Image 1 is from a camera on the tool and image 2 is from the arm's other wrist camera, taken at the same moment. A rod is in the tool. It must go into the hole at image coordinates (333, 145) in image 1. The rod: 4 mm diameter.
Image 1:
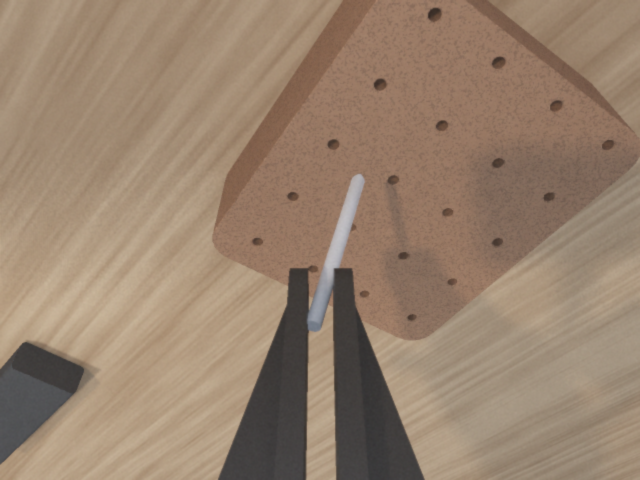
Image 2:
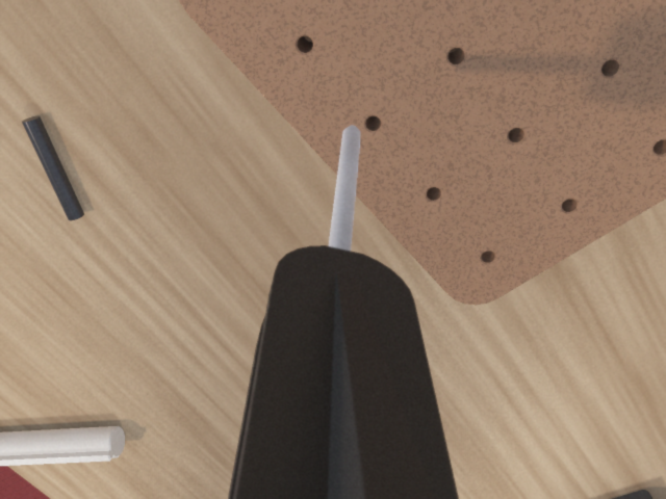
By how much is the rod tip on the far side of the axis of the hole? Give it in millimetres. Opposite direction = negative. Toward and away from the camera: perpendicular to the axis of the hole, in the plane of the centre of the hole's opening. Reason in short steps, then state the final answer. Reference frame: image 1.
Image 1: tip at (359, 176), hole at (333, 145)
Image 2: tip at (352, 128), hole at (373, 123)
Let g be the gap along the axis, d the offset away from image 1's camera, and s the offset to the right in image 1
s ≈ 8.0 mm
In image 1 it looks 9.8 mm out along the axis: 0.5 g + 0.86 d - 0.03 s = 9.8
In image 2 it looks -4.5 mm across the axis (right is positive): 0.99 d + 0.15 s = -4.5
Solving: g = 30.0 mm, d = -5.8 mm
Answer: -5.8
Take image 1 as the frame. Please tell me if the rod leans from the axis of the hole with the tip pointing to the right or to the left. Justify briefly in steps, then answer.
Tip at (359, 176)
50 mm back along its center line: (323, 293)
If it were straight, that would be at (370, 289)
The difference has a component of 47.7 px to the left
At about 4.07 px/mm, that's 47.7 / 4.07 = 11.7 mm
Its back end leans asin(11.7 / 50) = 14° that way, so its tip points to the right
Answer: Right
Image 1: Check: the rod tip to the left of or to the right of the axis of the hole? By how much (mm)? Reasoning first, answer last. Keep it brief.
Tip at (359, 176), hole at (333, 145)
Gap along the axis ≈ 29.9 mm
Pushed straight in, it lands at (354, 129)
Its miss has a component of 22.5 px to the right
Scale that way ≈ 2.81 px/mm
Offset = 22.5 / 2.81 = 8.0 mm
Answer: 8.0 mm right
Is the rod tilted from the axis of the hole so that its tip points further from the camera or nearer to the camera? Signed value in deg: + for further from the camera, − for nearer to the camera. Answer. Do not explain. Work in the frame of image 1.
-2
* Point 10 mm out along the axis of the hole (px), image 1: (334, 160)
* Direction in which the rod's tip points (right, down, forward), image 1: [0.23, -0.66, 0.71]
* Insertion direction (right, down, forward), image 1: [0.00, -0.64, 0.77]
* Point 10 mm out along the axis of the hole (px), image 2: (372, 136)
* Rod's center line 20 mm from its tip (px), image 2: (346, 183)
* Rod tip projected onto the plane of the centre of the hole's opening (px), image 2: (357, 91)
